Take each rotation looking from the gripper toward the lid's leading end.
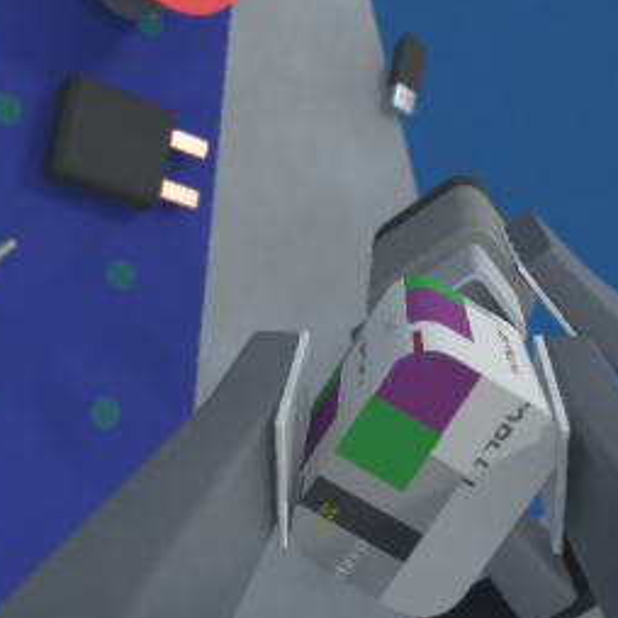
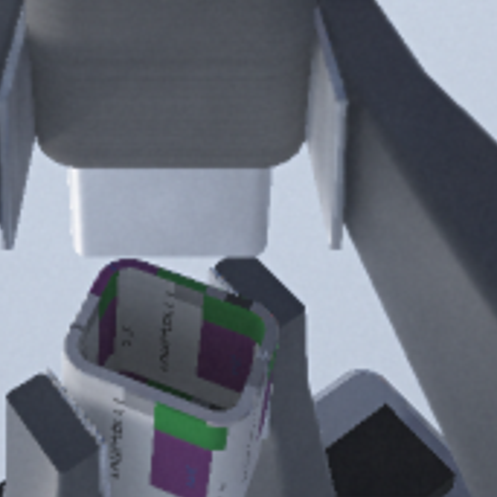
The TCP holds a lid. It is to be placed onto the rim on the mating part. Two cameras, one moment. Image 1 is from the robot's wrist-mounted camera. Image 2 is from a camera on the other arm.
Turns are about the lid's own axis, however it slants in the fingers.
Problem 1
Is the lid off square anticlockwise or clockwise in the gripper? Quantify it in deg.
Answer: clockwise, 32°
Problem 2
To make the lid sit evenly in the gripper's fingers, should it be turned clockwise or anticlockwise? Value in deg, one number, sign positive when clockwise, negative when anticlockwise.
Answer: -32
